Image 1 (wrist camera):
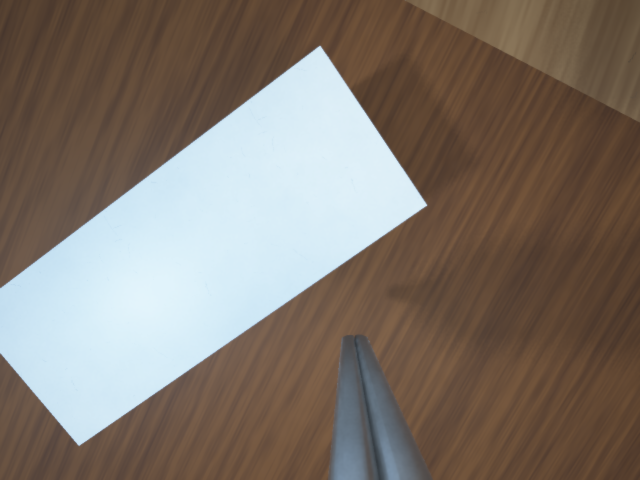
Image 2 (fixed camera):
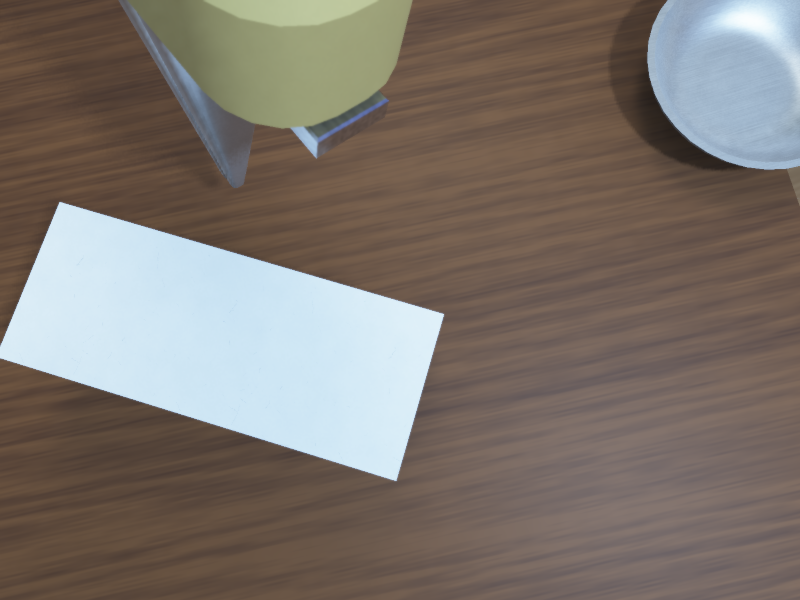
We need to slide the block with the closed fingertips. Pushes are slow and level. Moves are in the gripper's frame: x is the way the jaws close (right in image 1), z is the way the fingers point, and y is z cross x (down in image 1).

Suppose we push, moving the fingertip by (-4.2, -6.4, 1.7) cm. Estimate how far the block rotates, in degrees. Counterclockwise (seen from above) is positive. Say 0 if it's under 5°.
37
